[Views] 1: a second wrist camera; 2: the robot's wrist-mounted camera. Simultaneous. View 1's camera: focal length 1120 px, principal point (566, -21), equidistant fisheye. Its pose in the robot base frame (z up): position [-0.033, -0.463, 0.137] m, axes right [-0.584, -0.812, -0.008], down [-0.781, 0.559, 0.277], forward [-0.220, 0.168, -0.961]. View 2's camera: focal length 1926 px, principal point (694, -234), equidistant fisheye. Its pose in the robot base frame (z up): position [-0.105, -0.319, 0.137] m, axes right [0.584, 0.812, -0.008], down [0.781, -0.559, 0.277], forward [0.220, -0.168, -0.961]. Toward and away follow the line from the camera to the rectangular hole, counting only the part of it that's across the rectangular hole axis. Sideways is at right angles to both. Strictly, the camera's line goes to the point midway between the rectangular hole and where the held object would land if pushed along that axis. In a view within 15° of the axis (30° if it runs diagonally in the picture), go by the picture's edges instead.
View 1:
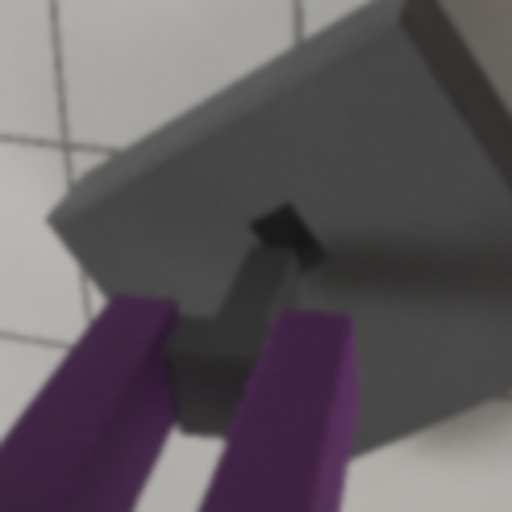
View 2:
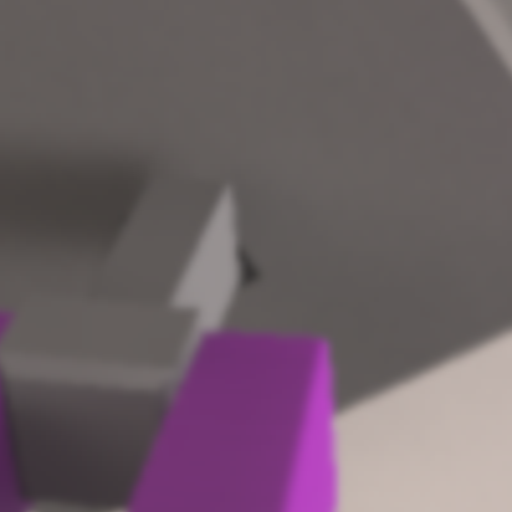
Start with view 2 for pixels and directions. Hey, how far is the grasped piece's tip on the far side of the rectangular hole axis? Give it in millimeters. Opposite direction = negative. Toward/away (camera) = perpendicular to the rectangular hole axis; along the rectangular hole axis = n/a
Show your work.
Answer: View 2: tip at (195, 228), rectangular hole at (190, 247)
View 1: tip at (275, 275), rectangular hole at (289, 241)
Let g be the gap along the axis, d the offset away from view 2's camera, and s the offset to the right in view 2
s ≈ -0.3 mm
In view 2 it looks -1.4 mm out along the axis: 0.56 g + 0.83 d = -1.4
In view 1 it looks 4.6 mm out along the axis: 0.54 g - 0.84 d - 0.01 s = 4.6
Solving: g = 2.9 mm, d = -3.6 mm
=> -3.6
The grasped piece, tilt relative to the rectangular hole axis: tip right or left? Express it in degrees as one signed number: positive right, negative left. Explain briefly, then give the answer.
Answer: Tip at (195, 228)
20 mm back along its center line: (120, 382)
If it were straight, that would be at (122, 381)
The difference has a component of 1.5 px left
At about 15.74 px/mm, that's 1.5 / 15.74 = 0.1 mm
Its rear end leans asin(0.1 / 20) = 0° that way
=> 0
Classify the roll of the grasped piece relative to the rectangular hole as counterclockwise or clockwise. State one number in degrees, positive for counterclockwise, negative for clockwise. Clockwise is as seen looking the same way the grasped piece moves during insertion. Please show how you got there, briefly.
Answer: Across its tip, its midline runs from (157, 225) to (234, 231)
Matched to the rectangular hole, that would run from (165, 244) to (226, 212)
So it's rolled about 32° clockwise
=> -32
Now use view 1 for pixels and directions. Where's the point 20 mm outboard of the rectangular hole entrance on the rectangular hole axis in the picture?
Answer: (249, 328)
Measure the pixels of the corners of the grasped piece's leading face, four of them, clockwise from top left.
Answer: (250, 245), (295, 248), (300, 304), (256, 301)
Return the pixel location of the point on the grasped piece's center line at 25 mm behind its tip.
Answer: (224, 392)
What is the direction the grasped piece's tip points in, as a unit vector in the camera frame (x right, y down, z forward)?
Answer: [0.00, -0.27, 0.96]
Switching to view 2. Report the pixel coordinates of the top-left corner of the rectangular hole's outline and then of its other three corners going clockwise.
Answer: (118, 218), (190, 180), (262, 276), (191, 312)
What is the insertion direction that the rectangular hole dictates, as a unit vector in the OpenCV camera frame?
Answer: [0.01, -0.28, 0.96]
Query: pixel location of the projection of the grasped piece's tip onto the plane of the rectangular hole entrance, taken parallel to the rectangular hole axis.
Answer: (204, 209)
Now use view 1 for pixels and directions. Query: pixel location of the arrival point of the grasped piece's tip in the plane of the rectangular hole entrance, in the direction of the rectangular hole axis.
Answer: (281, 264)
